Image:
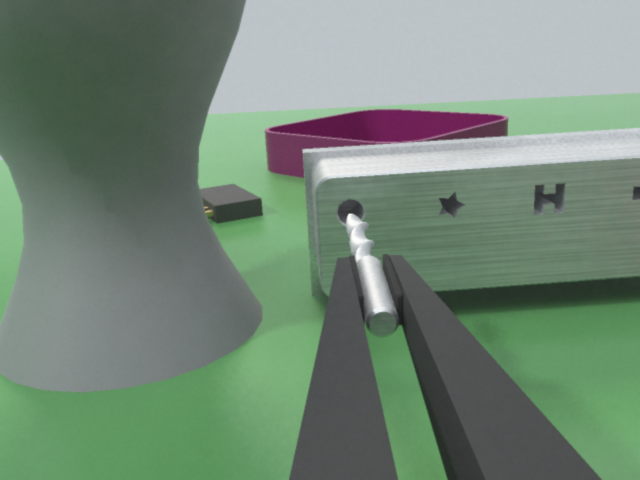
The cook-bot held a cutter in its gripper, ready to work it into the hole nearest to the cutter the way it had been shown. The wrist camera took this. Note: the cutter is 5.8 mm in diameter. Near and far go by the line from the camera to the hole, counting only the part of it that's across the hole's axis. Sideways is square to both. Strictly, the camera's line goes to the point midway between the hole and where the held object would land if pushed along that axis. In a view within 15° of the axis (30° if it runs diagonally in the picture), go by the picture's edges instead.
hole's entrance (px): [350, 212]
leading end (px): [356, 222]
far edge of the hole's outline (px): [355, 224]
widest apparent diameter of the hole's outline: 26 px
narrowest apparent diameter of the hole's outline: 25 px
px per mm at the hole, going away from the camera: 3.4
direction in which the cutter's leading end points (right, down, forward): [-0.02, -0.31, 0.95]
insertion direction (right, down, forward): [-0.06, -0.30, 0.95]
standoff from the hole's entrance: 13.9 mm
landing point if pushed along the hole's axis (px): [350, 208]
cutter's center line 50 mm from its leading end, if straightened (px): [384, 293]
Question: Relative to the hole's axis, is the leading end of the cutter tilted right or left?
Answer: right
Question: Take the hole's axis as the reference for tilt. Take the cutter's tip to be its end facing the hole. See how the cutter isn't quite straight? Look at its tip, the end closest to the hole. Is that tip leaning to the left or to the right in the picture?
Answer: Right
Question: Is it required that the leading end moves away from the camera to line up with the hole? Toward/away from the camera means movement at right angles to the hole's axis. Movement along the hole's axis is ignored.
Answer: yes
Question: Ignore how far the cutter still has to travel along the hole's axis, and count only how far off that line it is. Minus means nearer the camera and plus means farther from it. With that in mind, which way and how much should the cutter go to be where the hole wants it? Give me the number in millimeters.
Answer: +1.0 mm
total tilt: 2 deg
